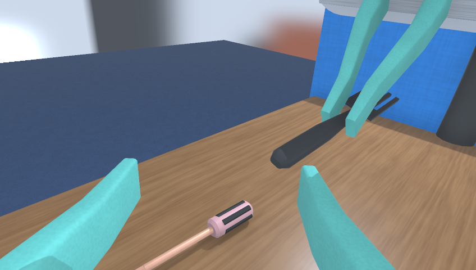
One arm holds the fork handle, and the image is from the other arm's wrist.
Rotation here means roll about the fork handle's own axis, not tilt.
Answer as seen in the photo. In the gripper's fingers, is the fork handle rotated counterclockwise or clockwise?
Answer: Clockwise
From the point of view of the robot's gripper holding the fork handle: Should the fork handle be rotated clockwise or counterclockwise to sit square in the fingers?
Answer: Clockwise
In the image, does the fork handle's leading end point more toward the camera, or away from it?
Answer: Toward
